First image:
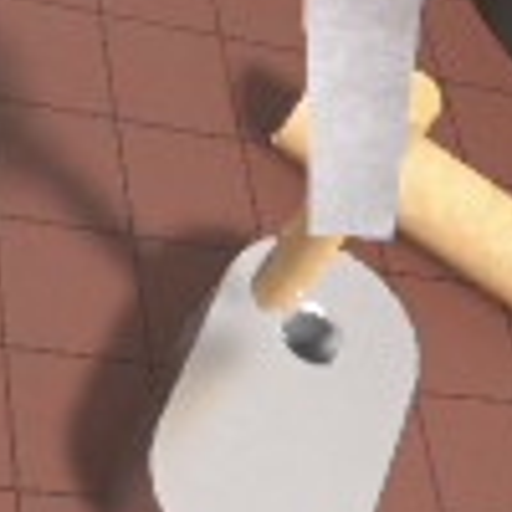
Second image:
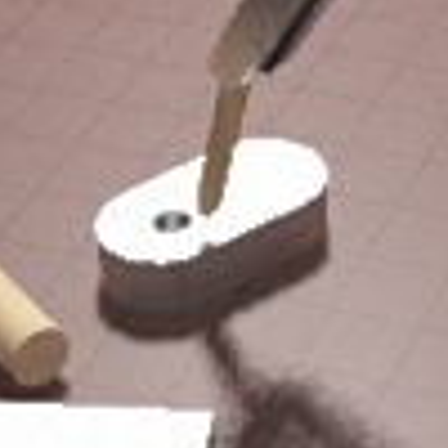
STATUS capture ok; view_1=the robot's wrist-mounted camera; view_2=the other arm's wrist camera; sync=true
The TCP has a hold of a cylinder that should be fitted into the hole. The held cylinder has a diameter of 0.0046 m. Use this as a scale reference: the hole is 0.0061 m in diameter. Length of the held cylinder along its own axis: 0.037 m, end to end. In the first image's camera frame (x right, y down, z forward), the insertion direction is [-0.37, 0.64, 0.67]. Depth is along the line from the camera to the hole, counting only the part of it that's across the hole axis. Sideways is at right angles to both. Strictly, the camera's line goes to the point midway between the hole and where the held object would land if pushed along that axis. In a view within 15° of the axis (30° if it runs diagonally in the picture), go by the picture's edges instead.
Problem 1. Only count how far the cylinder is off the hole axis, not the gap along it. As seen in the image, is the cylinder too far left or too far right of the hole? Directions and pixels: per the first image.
Too far left
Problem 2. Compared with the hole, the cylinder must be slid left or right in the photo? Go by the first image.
Right
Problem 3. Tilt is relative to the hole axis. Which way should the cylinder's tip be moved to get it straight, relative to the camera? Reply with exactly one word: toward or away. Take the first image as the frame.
toward
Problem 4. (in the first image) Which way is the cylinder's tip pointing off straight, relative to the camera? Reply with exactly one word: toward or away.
away
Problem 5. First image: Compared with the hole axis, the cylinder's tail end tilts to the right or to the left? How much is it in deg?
Left, 2°
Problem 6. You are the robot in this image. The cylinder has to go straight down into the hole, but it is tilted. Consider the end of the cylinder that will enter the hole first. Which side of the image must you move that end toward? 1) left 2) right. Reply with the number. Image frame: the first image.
1
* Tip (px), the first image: (266, 299)
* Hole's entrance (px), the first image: (312, 333)
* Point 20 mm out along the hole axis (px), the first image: (420, 212)
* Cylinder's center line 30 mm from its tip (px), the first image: (379, 142)
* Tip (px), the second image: (205, 215)
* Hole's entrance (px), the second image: (171, 221)
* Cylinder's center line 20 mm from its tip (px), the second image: (231, 103)
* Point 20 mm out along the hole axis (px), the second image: (164, 113)
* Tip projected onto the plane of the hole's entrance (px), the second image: (206, 231)
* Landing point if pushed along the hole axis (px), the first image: (250, 317)
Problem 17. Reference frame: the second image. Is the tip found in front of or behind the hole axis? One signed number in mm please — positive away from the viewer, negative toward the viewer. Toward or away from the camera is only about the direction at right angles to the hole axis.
-4
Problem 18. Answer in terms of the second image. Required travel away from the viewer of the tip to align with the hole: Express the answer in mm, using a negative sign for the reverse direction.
4
